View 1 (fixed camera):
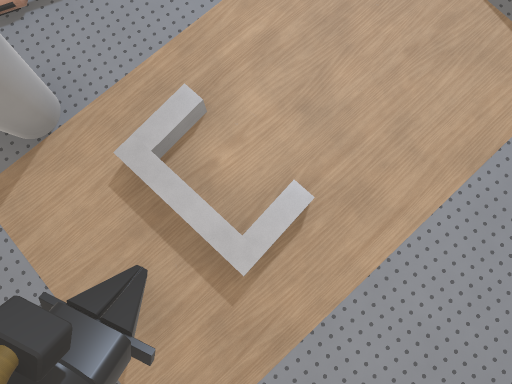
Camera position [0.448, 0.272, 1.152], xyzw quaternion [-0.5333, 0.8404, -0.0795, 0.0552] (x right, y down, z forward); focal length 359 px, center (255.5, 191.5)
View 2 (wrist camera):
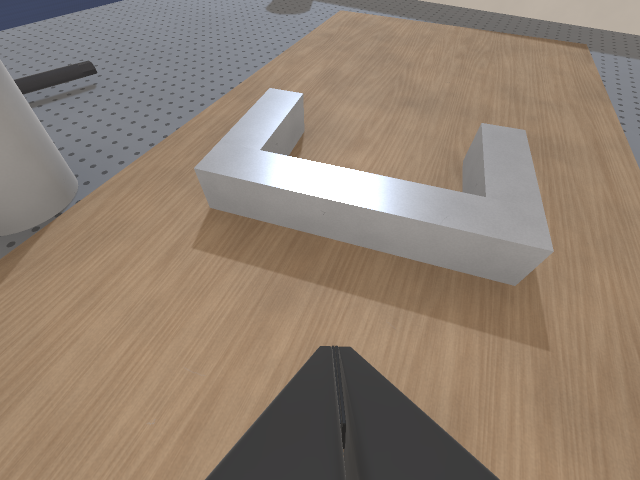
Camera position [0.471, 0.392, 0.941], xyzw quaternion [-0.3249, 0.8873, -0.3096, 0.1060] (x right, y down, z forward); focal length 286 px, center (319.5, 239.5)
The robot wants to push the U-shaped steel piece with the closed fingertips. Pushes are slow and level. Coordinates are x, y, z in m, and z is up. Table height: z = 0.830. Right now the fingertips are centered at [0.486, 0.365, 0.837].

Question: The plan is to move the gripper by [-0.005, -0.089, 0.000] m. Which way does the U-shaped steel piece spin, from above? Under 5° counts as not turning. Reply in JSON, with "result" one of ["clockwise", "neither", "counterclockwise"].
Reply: {"result": "counterclockwise"}

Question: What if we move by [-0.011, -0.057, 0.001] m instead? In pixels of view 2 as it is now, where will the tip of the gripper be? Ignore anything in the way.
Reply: [436, 267]

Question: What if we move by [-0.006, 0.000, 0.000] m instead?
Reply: [348, 366]
